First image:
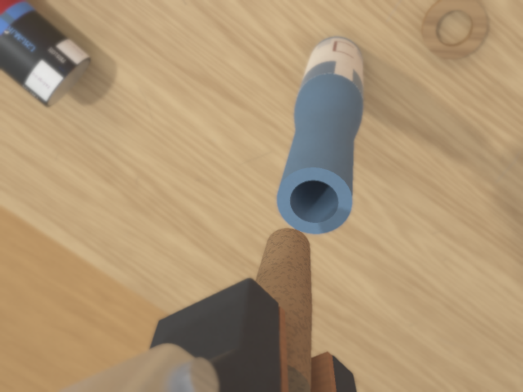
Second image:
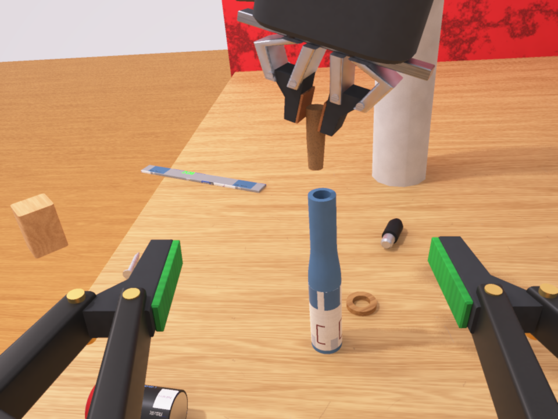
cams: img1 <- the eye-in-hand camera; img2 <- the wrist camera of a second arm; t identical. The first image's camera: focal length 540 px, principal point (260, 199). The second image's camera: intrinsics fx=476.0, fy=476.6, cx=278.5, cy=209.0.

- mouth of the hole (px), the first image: (314, 201)
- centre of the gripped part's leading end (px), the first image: (288, 246)
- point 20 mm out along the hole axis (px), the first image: (307, 244)
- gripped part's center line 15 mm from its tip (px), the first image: (282, 288)
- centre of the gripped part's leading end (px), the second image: (315, 167)
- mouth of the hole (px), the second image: (321, 194)
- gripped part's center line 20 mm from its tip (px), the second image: (315, 138)
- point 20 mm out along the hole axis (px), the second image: (321, 167)
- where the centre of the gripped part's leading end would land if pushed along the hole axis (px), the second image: (316, 196)
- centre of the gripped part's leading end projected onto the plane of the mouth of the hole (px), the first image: (298, 200)
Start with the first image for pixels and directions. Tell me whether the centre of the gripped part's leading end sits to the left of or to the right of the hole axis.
left
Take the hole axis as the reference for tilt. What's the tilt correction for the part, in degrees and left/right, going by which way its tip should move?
3° right
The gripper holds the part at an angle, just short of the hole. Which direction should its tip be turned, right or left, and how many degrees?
Right, 3 degrees
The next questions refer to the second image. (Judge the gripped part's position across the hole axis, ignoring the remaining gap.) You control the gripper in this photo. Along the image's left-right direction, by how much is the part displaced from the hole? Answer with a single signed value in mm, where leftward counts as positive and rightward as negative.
+3.4 mm
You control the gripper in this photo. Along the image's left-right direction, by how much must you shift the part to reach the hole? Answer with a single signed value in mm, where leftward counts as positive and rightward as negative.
-3.4 mm
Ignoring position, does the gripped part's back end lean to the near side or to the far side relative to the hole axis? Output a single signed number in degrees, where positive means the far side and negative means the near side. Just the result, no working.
1
